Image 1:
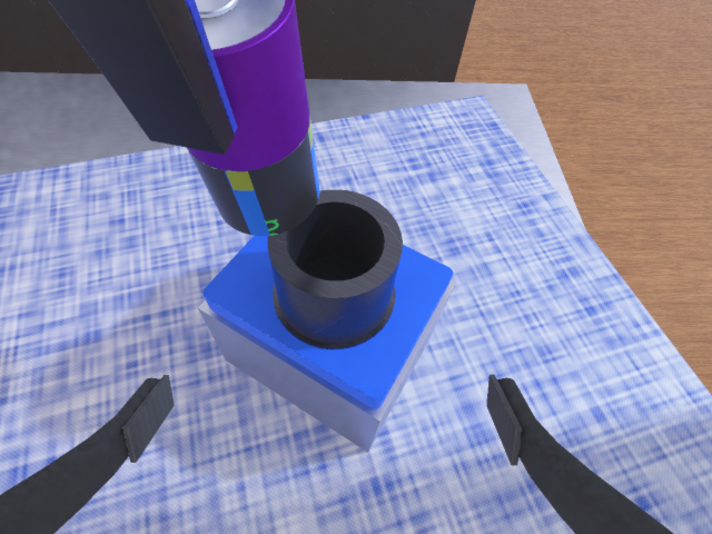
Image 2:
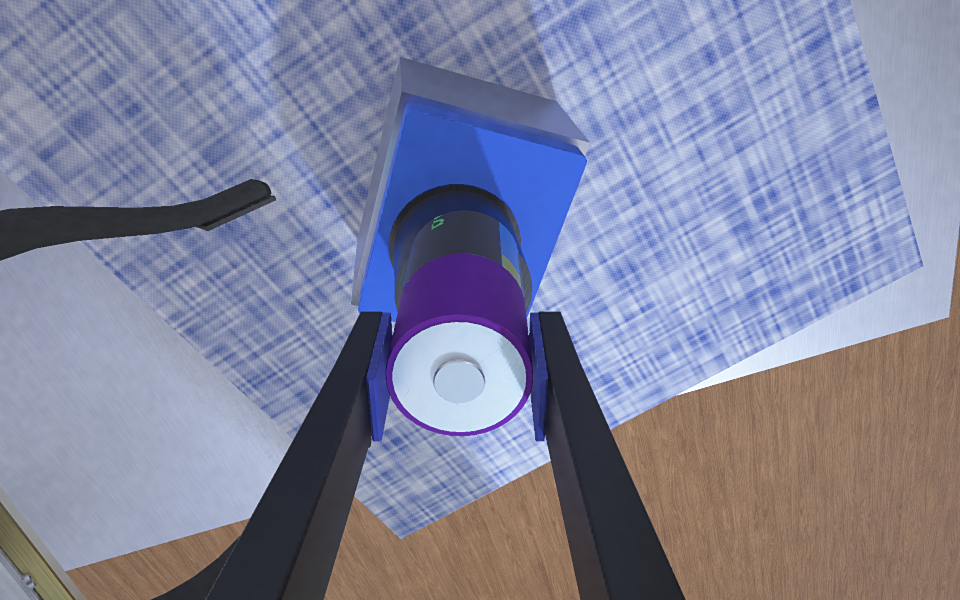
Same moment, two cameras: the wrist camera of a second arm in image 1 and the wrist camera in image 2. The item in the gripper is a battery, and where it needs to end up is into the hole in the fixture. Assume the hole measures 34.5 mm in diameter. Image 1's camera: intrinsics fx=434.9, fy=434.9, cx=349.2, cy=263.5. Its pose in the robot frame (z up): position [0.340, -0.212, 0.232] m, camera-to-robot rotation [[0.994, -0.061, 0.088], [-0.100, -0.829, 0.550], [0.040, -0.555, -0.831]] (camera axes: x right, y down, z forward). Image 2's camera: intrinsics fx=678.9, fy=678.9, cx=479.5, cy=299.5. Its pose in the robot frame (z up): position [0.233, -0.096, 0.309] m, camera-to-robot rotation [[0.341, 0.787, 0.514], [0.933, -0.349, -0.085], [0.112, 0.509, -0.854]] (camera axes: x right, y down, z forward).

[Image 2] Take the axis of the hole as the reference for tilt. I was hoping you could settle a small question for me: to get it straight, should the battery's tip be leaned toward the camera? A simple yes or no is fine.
Yes
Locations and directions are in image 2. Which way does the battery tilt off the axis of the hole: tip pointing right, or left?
right
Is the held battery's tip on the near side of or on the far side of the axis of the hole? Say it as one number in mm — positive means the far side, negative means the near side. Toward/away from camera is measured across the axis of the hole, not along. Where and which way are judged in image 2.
-22
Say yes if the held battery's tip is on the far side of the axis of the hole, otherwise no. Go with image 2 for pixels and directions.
no
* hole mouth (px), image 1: [335, 239]
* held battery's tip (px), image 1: [268, 192]
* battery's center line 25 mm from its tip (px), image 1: [250, 135]
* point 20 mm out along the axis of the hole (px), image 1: [336, 200]
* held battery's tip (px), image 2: [464, 261]
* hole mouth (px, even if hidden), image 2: [464, 294]
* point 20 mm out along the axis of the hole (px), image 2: [470, 326]
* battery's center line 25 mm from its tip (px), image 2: [462, 301]
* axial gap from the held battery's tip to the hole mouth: 18 mm
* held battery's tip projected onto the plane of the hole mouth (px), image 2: [459, 235]
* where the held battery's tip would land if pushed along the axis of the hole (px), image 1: [274, 227]
